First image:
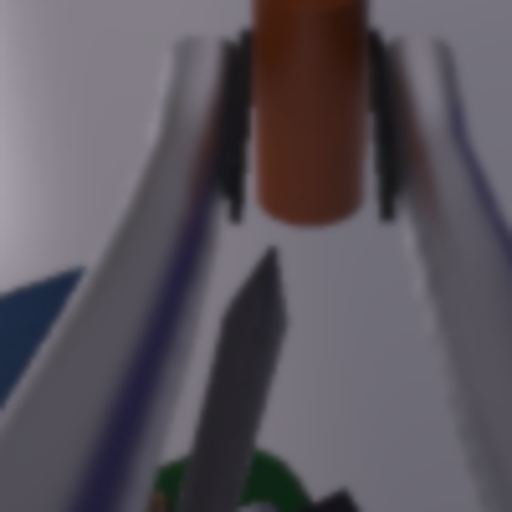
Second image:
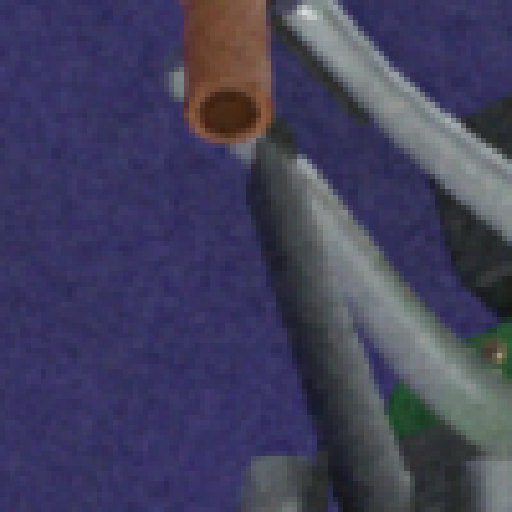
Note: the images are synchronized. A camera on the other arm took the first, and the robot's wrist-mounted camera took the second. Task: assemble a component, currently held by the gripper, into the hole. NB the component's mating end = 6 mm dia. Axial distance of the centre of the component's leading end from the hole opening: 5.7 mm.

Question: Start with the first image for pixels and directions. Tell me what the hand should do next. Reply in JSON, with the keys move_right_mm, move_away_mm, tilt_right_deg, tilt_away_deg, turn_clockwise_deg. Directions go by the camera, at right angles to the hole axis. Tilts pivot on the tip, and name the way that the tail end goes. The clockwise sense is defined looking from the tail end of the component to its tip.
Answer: {"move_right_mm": 3.2, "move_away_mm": 0.5, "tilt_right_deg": 10, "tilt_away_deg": -2, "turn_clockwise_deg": 0}
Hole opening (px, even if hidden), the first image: [310, 196]
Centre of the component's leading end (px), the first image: [272, 249]
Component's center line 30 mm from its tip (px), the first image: [220, 455]
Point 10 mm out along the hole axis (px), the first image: [310, 279]
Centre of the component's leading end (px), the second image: [259, 141]
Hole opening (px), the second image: [228, 114]
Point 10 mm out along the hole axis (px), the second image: [230, 179]
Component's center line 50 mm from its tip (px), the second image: [376, 504]
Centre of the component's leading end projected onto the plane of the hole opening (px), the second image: [257, 104]
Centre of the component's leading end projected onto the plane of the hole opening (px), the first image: [272, 200]
